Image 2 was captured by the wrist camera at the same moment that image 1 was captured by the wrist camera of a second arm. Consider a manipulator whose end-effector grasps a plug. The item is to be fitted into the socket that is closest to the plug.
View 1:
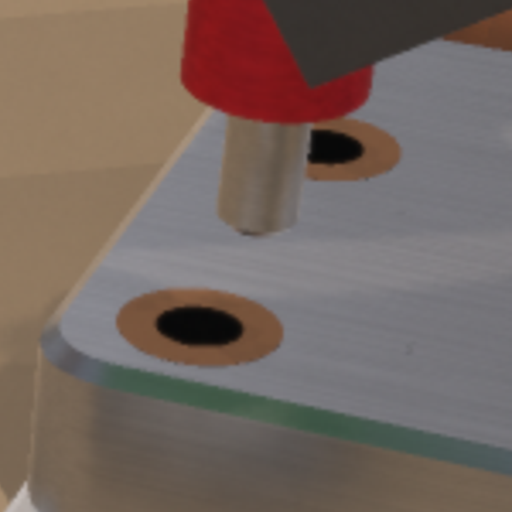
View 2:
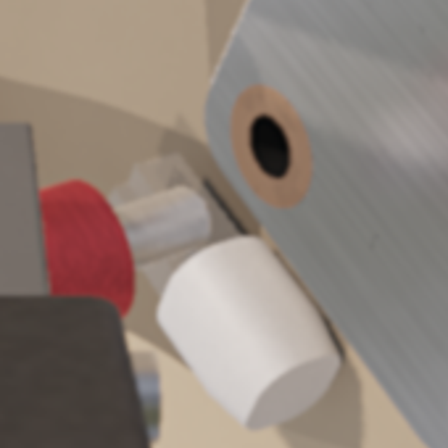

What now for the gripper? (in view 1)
Shift the plug 3.0 mm to the left and 2.5 mm away from the viewer. Then push it straight in.
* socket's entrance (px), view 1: (199, 327)
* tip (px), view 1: (256, 223)
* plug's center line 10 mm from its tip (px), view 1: (273, 94)
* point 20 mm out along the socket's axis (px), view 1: (225, 70)
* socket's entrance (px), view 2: (270, 146)
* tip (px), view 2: (197, 214)
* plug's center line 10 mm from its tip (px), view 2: (102, 247)
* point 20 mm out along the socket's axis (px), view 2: (83, 200)
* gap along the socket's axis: 9.8 mm
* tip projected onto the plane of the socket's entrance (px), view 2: (286, 188)
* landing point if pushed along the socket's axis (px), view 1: (242, 348)
